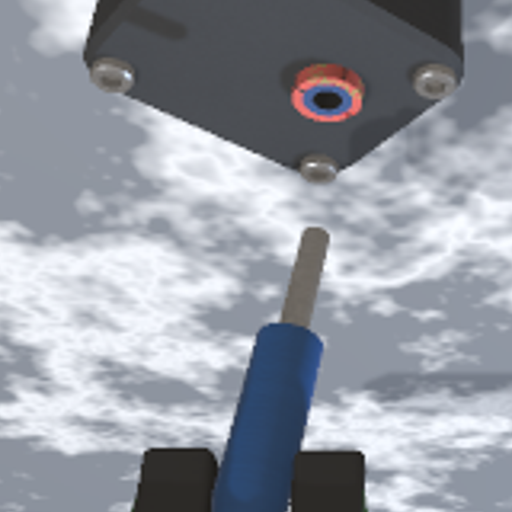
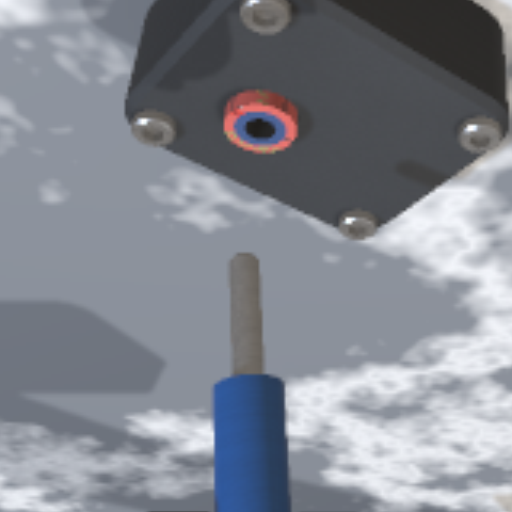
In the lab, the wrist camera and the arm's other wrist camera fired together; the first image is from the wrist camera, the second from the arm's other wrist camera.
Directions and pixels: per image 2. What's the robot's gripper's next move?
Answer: Swing the held banana plug's back end 8° to the left and 6° toward the viewer, pivoting on its tip. Shift the held banana plug 0.8 mm away from the viewer. Then push it straight in.
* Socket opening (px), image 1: (327, 100)
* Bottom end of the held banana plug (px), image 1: (317, 232)
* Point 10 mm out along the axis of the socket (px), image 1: (323, 152)
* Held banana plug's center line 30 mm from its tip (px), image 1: (268, 427)
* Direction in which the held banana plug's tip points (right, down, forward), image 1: [0.13, -0.71, 0.70]
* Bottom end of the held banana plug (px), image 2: (244, 257)
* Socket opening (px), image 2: (260, 129)
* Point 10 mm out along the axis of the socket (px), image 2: (253, 182)
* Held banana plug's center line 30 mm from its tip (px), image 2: (252, 483)
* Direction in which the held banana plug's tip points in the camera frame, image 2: [-0.12, -0.86, 0.50]
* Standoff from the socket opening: 23.3 mm
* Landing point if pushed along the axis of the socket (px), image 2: (260, 125)
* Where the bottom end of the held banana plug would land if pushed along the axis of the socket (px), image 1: (326, 103)
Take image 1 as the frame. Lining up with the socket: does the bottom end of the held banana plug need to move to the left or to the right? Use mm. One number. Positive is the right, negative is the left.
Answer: 0.1
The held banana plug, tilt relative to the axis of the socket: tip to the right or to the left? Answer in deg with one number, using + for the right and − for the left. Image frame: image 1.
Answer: 8
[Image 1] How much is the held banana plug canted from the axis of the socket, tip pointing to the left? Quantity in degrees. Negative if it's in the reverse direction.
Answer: -8
